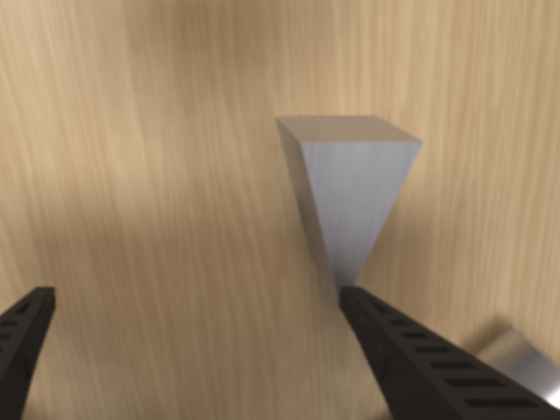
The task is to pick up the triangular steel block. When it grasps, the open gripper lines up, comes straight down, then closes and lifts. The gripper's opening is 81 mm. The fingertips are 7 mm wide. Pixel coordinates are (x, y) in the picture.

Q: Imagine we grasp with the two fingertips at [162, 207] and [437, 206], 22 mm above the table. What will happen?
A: It's held firmly, and lifts cleanly.
